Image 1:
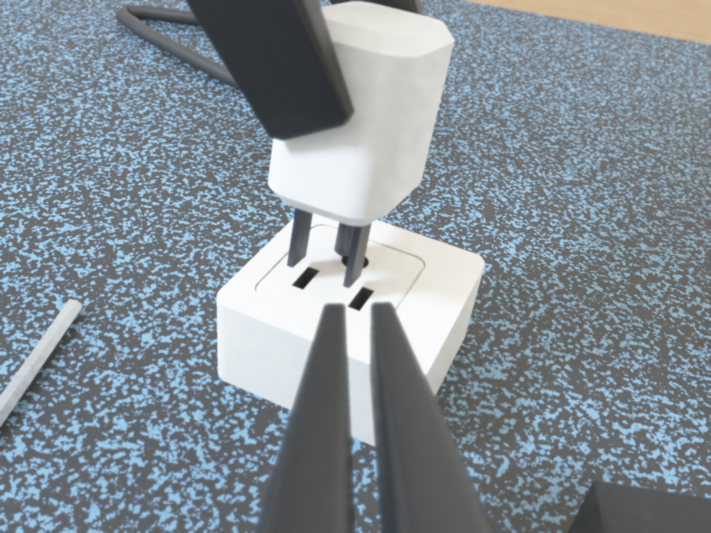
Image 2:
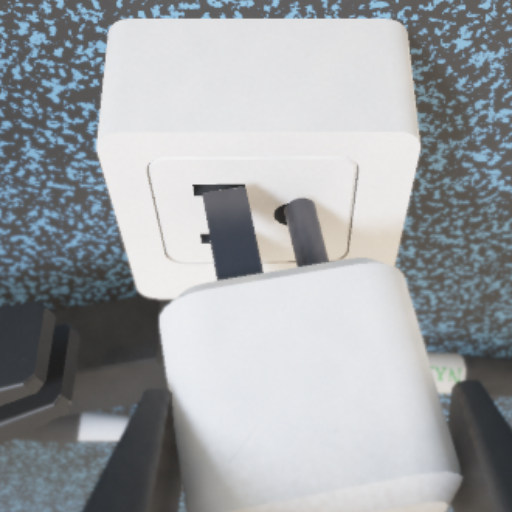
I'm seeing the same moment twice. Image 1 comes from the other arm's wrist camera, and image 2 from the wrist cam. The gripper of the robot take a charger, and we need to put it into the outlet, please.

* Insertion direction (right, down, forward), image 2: [-0.03, -0.89, 0.45]
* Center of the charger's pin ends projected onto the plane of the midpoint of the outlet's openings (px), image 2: (260, 203)
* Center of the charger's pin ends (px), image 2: (260, 211)
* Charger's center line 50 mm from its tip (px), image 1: (378, 20)
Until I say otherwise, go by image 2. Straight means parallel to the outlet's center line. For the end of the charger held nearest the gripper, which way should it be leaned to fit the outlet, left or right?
left
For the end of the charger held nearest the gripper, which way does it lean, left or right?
right
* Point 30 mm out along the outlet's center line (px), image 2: (256, 393)
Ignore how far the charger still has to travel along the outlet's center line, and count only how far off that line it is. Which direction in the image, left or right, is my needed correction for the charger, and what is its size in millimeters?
Left, 0.8 mm
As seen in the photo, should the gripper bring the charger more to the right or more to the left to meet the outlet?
It should bring it more to the left.
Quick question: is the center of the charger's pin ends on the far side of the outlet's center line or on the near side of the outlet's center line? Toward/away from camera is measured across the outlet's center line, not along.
Near side
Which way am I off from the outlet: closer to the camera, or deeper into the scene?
Closer to the camera.
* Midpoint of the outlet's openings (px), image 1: (343, 275)
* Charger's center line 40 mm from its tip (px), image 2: (314, 460)
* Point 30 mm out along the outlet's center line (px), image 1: (359, 148)
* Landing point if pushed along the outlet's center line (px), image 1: (332, 268)
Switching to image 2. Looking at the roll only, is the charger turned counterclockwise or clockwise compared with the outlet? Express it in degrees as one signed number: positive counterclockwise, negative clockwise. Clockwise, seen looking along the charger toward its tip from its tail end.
1.1
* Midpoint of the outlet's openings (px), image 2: (255, 215)
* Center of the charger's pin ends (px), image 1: (333, 262)
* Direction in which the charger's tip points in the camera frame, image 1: [-0.17, 0.87, 0.47]
